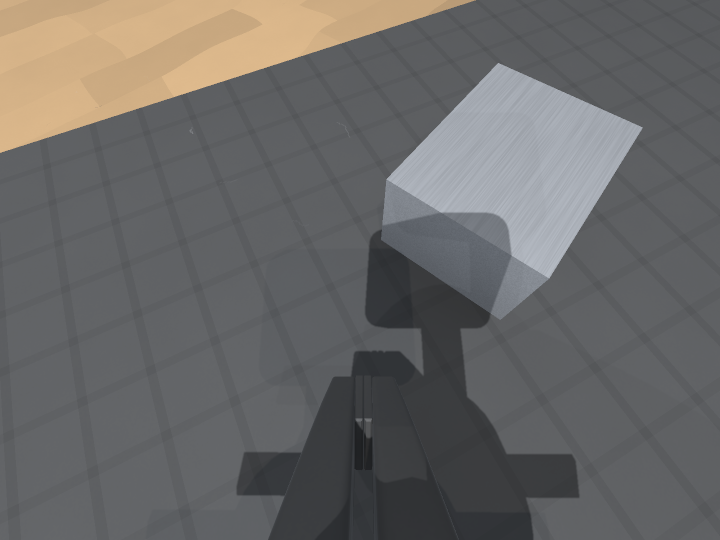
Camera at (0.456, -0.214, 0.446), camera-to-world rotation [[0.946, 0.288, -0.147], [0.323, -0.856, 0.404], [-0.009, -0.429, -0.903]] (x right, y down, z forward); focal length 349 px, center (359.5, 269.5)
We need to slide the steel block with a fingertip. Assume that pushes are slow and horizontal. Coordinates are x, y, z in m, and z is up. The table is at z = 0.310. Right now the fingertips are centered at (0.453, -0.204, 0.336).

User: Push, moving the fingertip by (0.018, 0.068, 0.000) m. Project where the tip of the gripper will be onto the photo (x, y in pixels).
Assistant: (470, 229)

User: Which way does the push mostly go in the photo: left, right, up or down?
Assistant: up

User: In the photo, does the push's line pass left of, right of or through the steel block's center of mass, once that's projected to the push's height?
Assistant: Through it

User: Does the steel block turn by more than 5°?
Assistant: No
